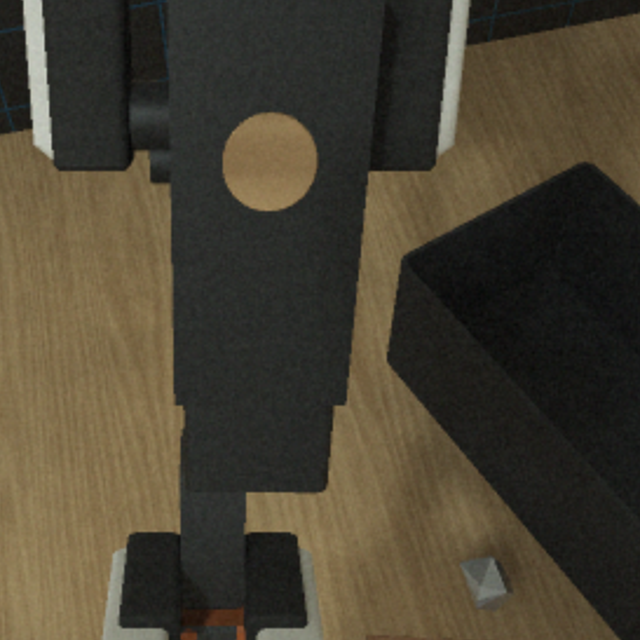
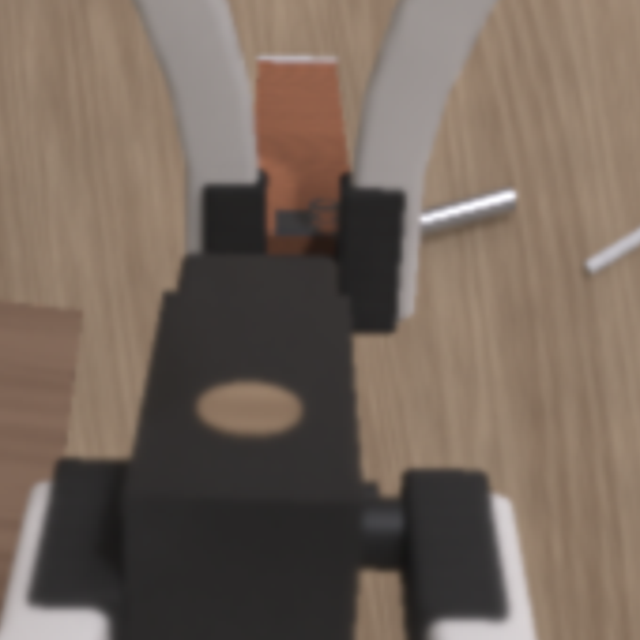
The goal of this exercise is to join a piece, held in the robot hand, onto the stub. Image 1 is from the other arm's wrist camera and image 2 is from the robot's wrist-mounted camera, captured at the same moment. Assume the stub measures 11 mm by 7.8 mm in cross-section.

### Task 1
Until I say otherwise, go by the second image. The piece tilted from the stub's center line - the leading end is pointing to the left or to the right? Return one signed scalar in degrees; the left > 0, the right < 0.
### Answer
-0.3
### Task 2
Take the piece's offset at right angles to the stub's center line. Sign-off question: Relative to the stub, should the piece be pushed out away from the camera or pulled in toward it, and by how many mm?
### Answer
Out away from the camera, 4.9 mm
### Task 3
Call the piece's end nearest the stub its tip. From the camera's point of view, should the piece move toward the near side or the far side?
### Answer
Toward the far side.
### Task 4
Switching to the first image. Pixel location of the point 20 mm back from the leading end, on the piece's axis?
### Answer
(258, 279)
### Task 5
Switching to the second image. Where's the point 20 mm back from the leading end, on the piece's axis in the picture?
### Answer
(251, 435)
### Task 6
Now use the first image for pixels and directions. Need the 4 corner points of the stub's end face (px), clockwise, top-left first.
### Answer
(190, 425), (235, 425), (236, 466), (189, 466)
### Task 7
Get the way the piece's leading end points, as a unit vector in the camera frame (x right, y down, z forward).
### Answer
[0.00, 0.82, 0.57]
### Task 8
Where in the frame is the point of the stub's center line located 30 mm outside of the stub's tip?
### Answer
(213, 192)
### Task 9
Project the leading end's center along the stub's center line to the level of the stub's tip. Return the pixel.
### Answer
(252, 468)
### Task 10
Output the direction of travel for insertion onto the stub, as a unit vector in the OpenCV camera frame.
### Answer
[0.00, 0.80, 0.61]
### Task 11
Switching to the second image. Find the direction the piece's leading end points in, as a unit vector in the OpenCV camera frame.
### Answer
[0.02, -0.48, 0.87]
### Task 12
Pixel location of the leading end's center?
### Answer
(256, 339)
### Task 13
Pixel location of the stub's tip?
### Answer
(300, 374)
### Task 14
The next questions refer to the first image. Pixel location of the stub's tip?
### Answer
(212, 445)
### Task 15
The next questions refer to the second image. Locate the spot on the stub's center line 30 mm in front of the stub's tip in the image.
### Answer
(302, 516)
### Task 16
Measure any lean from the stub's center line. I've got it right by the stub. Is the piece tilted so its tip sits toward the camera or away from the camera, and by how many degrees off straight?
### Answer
Tip toward the camera, 2.8°
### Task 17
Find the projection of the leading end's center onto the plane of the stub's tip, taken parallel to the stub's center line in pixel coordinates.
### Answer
(257, 329)
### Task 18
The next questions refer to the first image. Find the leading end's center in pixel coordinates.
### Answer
(252, 449)
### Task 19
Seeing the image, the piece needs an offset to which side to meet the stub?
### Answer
The left
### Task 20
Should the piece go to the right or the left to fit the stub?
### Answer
It should go to the left.
